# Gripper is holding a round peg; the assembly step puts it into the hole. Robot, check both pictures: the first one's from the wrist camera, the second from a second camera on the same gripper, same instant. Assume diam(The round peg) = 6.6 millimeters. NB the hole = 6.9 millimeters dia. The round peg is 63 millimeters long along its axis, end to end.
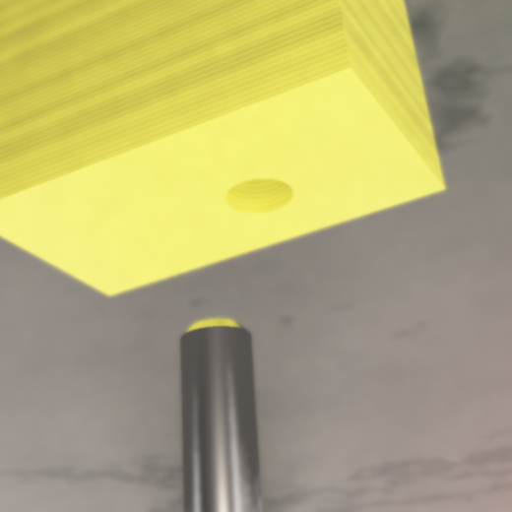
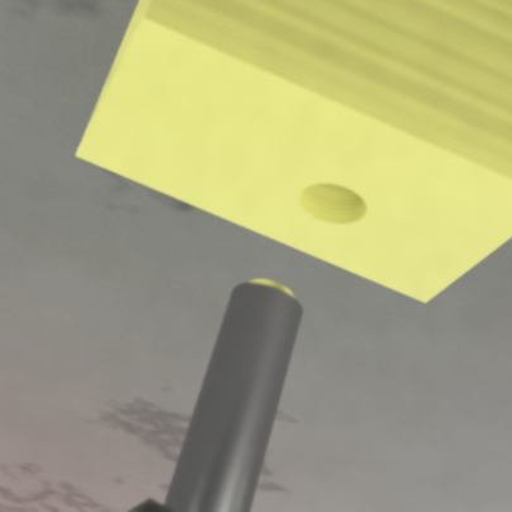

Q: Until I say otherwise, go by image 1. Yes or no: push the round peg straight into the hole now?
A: No. Tilt the round peg's back end 3.1° towards the camera, pivoting on its leading end. Move the round peg 5.2 mm right and 0.5 mm towards the camera. Then push it straight in.

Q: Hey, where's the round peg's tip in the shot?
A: (215, 327)

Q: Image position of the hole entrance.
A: (259, 196)

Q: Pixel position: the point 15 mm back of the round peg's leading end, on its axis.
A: (222, 498)

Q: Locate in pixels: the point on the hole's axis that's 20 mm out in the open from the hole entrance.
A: (278, 393)

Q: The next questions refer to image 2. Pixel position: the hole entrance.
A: (332, 204)

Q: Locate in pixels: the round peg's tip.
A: (269, 292)

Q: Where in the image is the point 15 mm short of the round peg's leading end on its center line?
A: (222, 454)

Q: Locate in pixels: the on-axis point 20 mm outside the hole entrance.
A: (296, 391)

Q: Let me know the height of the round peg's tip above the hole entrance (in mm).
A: 13.1 mm

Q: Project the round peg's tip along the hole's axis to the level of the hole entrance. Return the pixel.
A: (296, 176)

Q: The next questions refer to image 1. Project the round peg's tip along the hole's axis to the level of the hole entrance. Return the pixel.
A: (207, 203)
